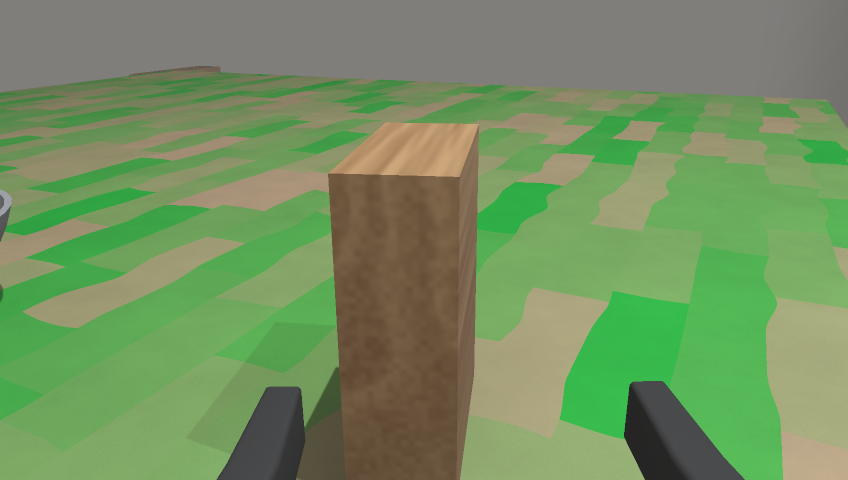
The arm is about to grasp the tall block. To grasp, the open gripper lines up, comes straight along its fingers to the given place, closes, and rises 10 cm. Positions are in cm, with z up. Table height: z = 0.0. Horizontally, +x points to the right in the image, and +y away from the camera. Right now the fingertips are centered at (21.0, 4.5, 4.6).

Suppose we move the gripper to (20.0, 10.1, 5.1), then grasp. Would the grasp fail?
No

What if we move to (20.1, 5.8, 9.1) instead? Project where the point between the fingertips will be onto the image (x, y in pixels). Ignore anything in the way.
(425, 197)

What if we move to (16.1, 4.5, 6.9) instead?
(229, 322)
